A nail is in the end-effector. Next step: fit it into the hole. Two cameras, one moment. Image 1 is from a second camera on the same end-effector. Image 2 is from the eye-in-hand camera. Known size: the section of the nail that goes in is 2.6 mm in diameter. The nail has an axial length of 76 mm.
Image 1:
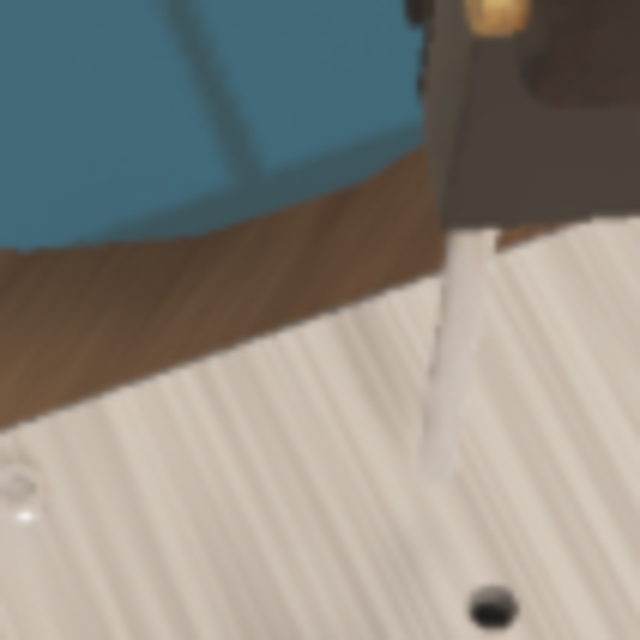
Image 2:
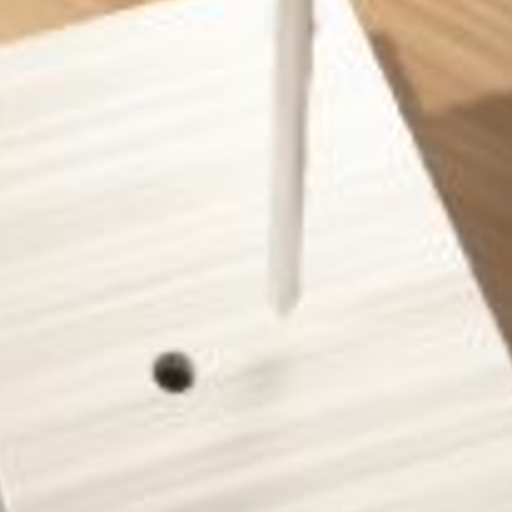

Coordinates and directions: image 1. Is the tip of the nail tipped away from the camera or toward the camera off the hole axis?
away
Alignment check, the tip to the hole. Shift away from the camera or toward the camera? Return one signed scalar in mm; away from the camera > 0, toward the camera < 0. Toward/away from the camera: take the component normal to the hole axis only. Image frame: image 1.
-6.8
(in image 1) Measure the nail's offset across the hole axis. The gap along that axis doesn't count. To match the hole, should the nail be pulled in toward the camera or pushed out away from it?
Pulled in
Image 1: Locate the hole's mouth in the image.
[492, 608]
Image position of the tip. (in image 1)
[431, 486]
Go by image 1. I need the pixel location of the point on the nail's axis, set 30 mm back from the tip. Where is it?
[463, 294]
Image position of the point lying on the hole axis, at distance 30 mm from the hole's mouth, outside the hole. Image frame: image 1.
[538, 397]
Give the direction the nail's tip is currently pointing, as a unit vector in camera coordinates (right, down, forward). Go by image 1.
[0.02, 0.43, 0.90]
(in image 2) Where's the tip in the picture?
[281, 318]
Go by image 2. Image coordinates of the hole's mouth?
[174, 371]
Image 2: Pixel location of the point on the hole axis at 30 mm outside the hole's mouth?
[201, 187]
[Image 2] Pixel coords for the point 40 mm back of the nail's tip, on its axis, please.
[293, 36]
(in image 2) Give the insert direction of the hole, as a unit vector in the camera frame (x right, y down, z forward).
[0.01, 0.50, 0.87]
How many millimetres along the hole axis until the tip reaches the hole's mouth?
2.5 mm
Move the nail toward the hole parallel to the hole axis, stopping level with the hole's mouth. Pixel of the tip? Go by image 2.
[278, 332]
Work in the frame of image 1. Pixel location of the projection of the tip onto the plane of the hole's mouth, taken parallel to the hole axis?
[428, 502]
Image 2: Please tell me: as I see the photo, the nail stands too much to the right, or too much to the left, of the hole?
Too much to the right
